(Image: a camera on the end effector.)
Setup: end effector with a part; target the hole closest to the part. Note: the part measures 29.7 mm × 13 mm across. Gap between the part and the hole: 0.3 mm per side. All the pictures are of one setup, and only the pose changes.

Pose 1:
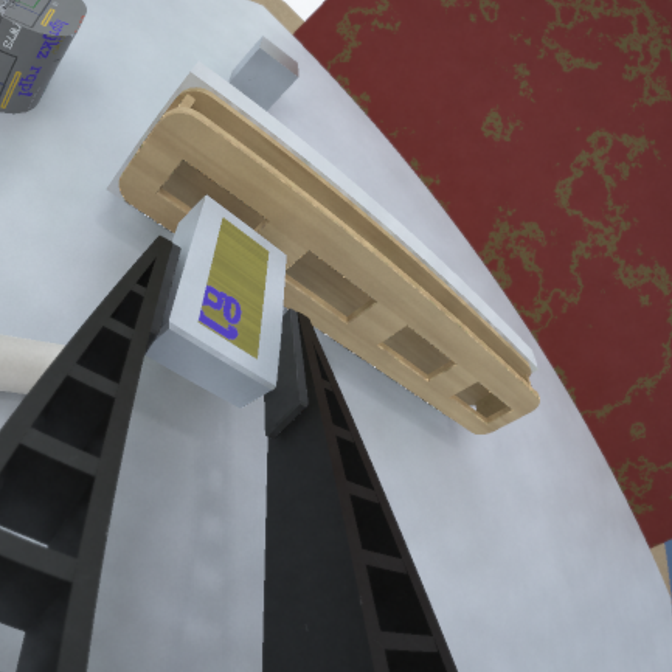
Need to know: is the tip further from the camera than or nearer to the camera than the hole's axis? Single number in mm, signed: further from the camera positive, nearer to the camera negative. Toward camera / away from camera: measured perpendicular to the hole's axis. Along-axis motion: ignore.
4.3
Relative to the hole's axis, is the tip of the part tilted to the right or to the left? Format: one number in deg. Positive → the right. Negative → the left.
-1.4
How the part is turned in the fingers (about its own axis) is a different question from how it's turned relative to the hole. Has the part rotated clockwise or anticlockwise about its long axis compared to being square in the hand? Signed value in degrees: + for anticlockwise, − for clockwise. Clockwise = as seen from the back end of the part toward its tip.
-8.7
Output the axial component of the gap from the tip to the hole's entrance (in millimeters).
5.8 mm

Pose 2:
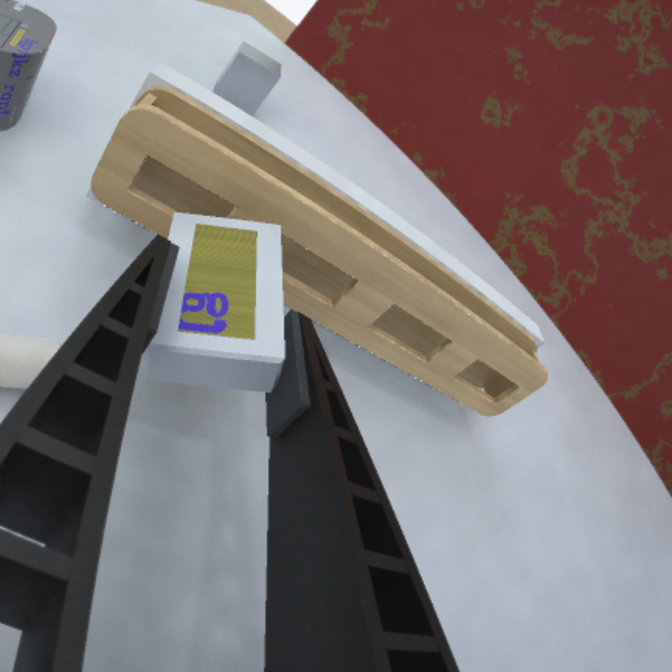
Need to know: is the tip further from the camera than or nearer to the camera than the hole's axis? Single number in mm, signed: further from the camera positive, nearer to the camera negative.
1.7
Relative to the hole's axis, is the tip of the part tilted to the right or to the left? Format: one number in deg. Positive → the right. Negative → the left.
-5.3
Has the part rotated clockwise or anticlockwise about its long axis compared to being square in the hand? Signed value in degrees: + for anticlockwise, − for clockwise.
24.2
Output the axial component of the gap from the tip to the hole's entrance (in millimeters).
8.1 mm

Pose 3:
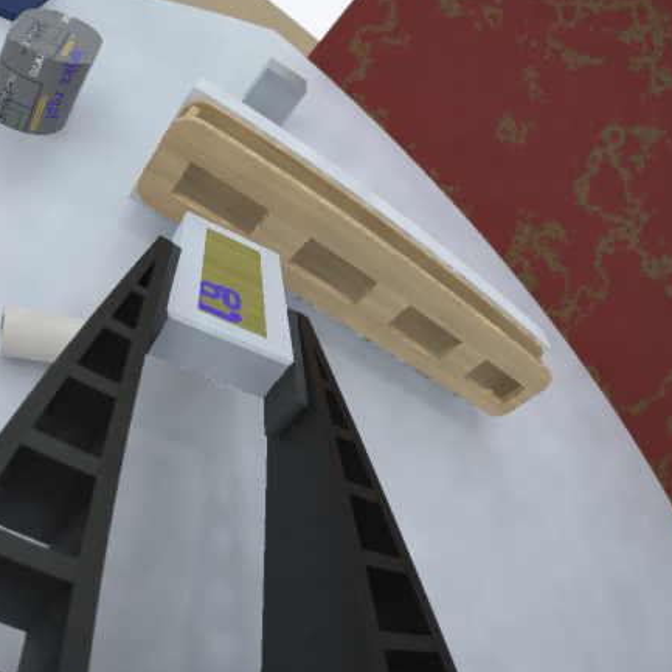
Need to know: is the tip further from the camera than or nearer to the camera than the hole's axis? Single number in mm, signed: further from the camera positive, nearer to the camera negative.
1.0
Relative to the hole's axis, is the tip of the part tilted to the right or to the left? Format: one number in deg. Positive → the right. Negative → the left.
-7.0
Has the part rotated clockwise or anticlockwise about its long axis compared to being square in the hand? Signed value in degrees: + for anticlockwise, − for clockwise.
3.9
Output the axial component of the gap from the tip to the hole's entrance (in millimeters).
22.5 mm

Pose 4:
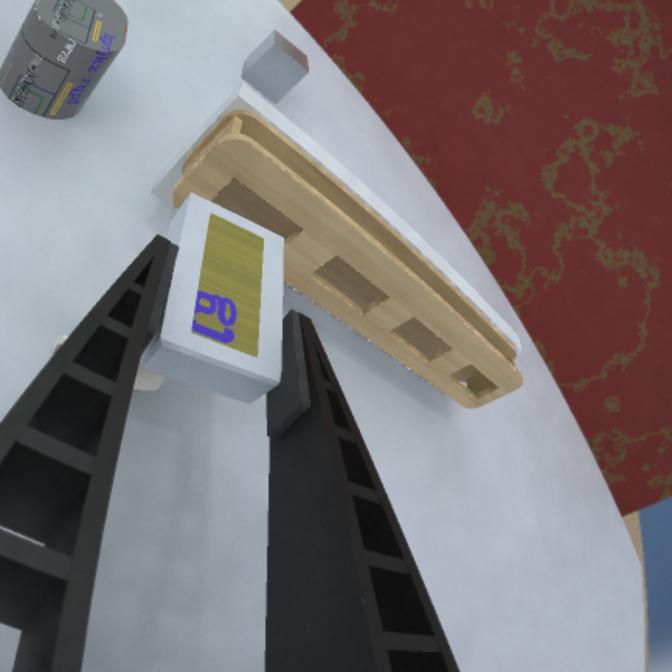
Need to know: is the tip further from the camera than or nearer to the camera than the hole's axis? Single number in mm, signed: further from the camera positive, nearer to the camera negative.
-12.0
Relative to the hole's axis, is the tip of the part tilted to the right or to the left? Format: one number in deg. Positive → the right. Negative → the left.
-2.5
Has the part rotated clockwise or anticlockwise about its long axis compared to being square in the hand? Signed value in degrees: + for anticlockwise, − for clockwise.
-0.3
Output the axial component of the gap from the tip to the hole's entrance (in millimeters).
22.2 mm

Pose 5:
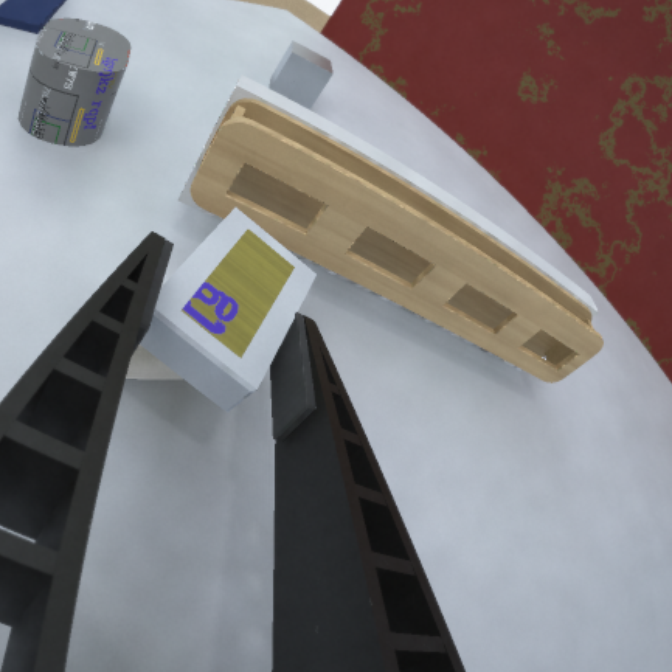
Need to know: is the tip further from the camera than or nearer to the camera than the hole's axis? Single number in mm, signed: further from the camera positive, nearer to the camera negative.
2.0
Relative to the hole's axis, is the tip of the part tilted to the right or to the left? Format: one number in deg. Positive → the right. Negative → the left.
15.3
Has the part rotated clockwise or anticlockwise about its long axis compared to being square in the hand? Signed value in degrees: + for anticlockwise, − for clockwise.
0.4
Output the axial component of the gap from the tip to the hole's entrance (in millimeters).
26.0 mm

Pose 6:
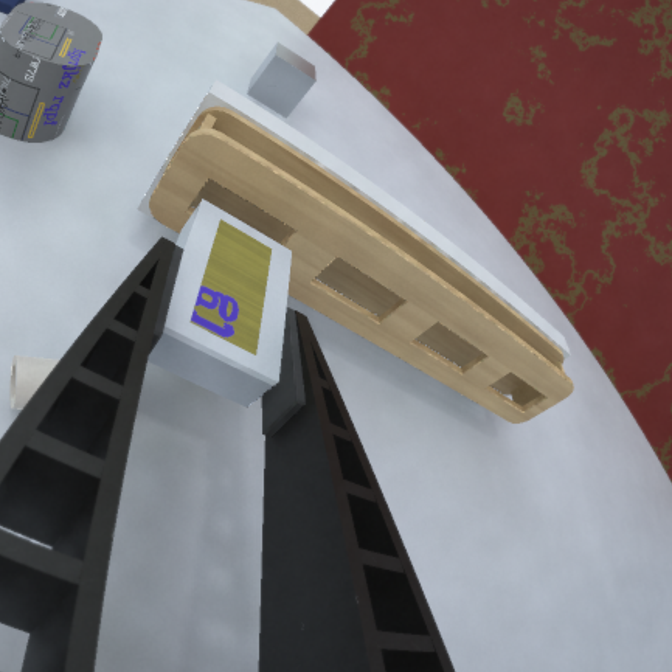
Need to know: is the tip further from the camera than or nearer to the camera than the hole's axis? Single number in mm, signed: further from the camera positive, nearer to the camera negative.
0.0
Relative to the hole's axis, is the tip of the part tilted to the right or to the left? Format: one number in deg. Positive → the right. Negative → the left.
0.0
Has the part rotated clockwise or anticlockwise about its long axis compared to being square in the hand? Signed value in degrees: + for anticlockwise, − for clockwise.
0.0
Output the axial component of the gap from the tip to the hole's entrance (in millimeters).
8.9 mm

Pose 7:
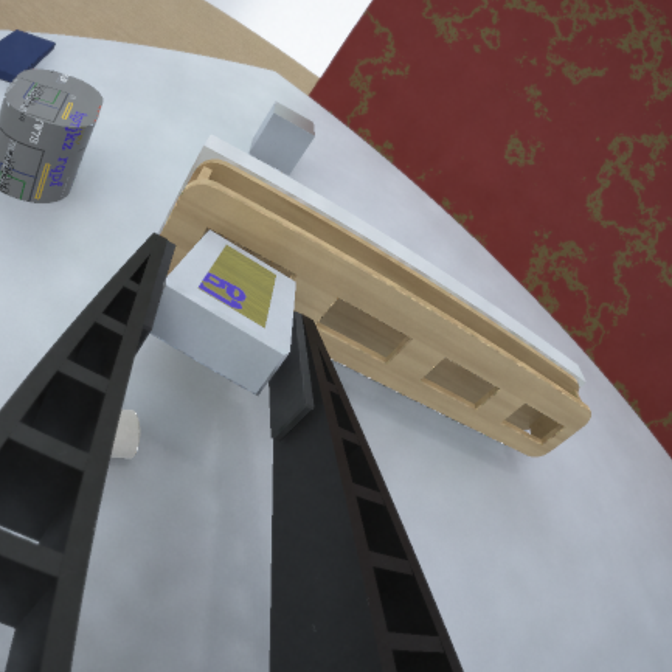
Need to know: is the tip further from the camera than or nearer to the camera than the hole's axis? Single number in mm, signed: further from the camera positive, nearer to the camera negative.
-2.1
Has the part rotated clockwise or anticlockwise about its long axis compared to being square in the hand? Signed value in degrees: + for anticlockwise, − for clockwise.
2.1
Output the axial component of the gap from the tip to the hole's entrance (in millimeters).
5.4 mm

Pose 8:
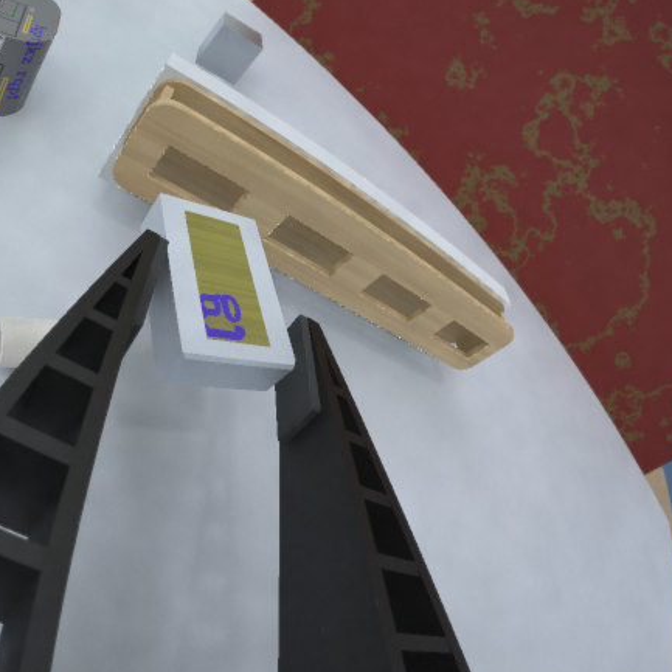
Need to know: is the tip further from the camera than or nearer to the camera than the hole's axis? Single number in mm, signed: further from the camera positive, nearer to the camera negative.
-5.1
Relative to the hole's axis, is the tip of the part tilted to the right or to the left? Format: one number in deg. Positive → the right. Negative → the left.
-14.3
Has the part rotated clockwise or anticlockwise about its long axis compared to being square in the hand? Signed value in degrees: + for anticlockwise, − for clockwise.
-0.1
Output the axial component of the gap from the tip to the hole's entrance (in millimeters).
24.8 mm
